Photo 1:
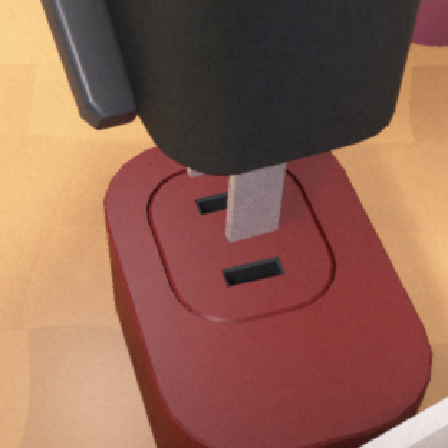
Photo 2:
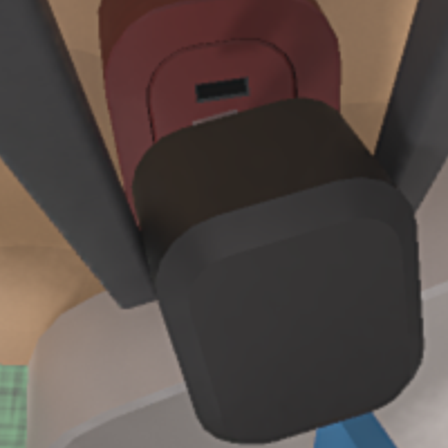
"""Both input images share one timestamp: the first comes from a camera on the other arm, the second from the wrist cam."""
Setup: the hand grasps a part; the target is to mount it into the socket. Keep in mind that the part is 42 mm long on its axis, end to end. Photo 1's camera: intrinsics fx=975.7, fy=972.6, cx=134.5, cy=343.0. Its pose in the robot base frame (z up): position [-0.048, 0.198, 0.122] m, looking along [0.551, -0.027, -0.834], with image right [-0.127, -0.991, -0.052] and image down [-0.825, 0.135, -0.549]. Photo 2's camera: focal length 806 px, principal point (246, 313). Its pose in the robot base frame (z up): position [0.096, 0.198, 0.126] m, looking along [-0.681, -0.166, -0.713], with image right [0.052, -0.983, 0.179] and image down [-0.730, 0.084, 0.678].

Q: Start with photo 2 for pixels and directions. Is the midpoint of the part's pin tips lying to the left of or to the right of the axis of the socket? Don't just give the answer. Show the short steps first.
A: Tip at (224, 159), socket at (225, 128)
Gap along the axis ≈ 7.6 mm
Pushed straight in, it lands at (216, 131)
Its miss has a component of 10.1 px to the left
Scale that way ≈ 6.69 px/mm
Offset = 10.1 / 6.69 = 1.5 mm
Answer: left
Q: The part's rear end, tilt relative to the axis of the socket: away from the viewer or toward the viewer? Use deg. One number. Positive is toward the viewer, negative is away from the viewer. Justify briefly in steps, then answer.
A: If it were straight, the part would be seen about 34° from end-on
It's seen about 29° from end-on
Its rear end leans 34 - 29 = 5° toward the viewer, so its tip points away from the viewer
Answer: +5
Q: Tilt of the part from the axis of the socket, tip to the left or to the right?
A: left
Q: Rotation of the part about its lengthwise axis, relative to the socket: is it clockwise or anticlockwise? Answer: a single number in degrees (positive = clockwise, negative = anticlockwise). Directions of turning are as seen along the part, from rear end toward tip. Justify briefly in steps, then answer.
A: Across its tip, its midline runs from (203, 165) to (245, 153)
Matched to the socket, that would run from (202, 163) to (245, 155)
So it's rolled about 6° anticlockwise
Answer: -6
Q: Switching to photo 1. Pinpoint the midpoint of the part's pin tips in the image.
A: (230, 201)
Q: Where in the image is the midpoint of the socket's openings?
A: (238, 235)
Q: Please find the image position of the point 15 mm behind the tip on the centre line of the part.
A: (238, 104)
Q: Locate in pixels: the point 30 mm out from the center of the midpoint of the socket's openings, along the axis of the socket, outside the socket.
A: (249, 57)
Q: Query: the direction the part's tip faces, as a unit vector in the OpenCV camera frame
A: [0.02, 0.63, 0.77]
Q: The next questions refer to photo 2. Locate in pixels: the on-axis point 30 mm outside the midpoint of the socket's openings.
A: (264, 254)
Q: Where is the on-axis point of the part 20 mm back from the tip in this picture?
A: (257, 232)
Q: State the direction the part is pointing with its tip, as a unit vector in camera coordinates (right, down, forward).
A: [-0.23, -0.60, 0.77]
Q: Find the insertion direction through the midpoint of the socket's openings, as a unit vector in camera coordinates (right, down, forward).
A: [-0.18, -0.68, 0.71]
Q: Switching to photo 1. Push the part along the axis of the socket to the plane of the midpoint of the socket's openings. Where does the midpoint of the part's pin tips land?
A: (228, 239)
